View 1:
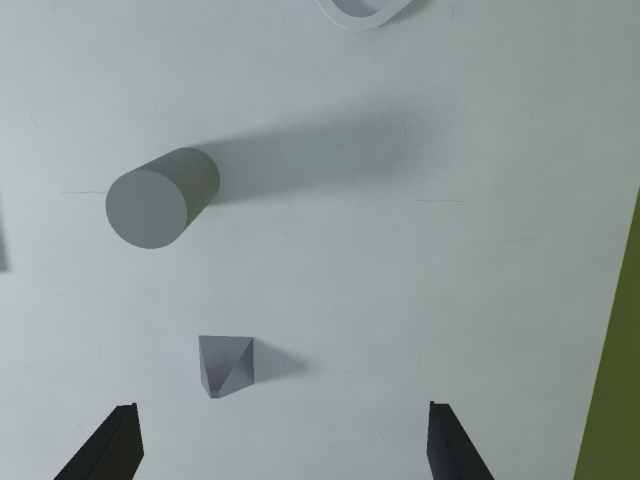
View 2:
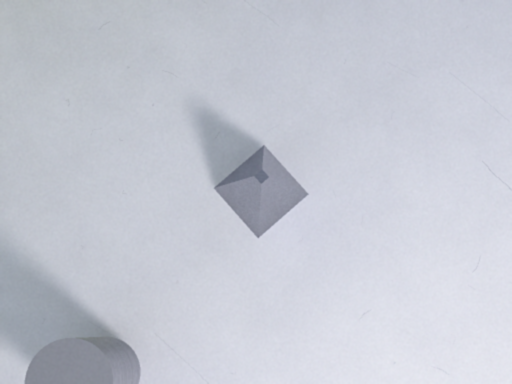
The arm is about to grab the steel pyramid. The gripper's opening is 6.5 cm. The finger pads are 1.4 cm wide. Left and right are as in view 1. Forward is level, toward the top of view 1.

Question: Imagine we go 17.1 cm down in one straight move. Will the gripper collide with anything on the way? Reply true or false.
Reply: false
